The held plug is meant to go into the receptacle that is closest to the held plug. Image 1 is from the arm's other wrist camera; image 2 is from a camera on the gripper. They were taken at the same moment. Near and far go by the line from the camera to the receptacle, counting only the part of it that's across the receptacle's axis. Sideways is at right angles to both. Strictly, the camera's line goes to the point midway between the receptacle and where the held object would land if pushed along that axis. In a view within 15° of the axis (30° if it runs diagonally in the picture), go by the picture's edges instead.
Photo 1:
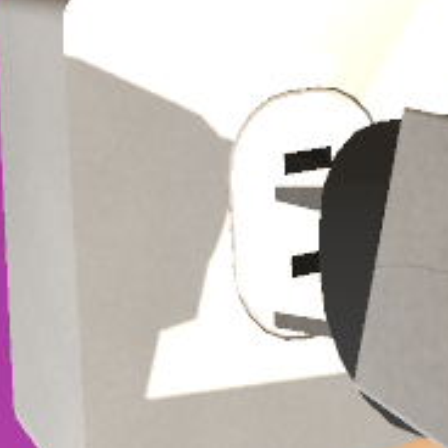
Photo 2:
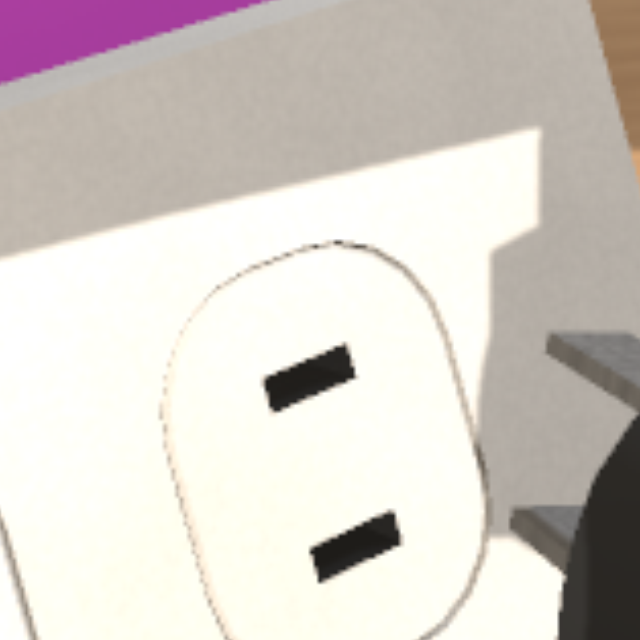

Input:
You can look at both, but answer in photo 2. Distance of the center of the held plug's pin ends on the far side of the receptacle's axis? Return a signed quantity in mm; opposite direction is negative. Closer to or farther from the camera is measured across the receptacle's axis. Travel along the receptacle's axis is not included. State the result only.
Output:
9.5
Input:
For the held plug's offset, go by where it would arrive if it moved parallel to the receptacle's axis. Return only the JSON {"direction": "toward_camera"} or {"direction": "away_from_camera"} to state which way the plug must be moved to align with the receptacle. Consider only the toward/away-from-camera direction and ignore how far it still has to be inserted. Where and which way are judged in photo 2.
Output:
{"direction": "toward_camera"}
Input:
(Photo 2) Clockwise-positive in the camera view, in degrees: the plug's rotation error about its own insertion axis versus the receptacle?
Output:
19°
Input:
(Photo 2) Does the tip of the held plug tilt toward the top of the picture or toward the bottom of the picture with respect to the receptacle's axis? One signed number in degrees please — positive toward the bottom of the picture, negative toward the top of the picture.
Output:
-16
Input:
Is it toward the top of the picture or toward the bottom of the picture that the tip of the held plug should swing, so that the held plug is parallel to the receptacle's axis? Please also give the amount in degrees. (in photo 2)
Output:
16° down
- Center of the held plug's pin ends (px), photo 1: (293, 259)
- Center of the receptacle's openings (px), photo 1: (312, 211)
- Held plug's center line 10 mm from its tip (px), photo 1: (368, 265)
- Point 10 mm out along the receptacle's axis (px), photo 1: (374, 236)
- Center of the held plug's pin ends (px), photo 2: (563, 427)
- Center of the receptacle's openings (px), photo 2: (333, 462)
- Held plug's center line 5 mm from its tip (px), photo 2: (616, 464)
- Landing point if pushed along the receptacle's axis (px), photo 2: (461, 399)
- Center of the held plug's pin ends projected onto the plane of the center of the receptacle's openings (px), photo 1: (233, 228)
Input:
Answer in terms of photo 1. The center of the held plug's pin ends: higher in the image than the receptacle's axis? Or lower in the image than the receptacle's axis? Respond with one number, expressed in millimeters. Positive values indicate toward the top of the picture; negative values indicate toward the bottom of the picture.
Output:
-5.9
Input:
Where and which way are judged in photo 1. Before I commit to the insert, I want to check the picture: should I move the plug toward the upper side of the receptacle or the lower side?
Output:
Move it toward the upper side in the picture.
